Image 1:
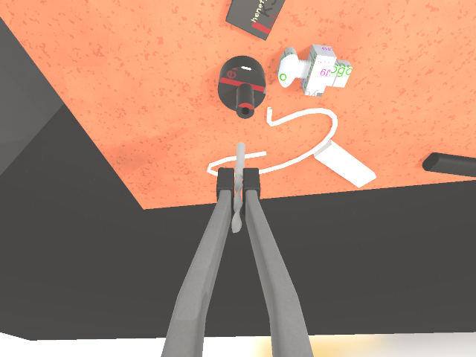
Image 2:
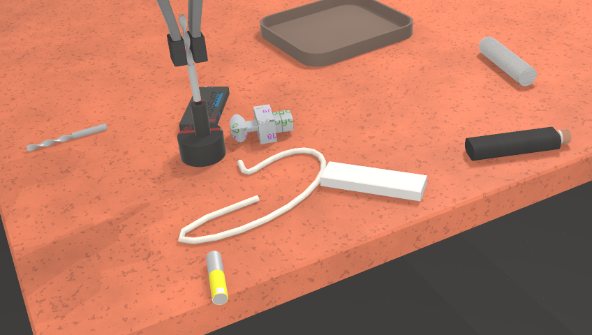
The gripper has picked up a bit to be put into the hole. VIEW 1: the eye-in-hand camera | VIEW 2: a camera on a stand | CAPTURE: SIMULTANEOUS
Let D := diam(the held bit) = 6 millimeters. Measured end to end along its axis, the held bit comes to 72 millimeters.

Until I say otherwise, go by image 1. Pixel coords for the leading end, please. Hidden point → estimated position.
x=241, y=144
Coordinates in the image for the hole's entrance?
x=245, y=111
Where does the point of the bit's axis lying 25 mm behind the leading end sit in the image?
x=239, y=169
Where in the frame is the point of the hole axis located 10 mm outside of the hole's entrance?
x=245, y=119
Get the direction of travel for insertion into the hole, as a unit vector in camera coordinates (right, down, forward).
[0.02, -0.74, 0.68]
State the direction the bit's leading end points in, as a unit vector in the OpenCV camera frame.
[0.05, -0.75, 0.66]
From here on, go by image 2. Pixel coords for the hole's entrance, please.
x=198, y=103
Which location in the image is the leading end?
x=197, y=100
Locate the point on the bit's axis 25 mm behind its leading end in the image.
x=192, y=72
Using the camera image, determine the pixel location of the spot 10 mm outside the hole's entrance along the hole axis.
x=196, y=92
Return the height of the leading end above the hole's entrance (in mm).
13.5
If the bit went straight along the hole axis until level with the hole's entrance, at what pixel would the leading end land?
x=199, y=114
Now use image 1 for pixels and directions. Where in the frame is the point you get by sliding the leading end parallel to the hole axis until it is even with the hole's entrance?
x=241, y=133
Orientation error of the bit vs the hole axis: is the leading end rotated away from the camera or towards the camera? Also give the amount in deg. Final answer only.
2° towards
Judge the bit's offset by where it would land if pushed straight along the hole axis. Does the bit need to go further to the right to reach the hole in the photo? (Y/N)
Y
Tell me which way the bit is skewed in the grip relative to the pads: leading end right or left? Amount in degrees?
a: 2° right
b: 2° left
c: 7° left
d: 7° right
a
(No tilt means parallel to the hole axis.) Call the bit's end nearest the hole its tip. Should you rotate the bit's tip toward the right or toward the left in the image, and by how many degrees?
Toward the left, 2°
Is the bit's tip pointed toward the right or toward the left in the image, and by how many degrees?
Toward the right, 2°
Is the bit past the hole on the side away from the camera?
Yes
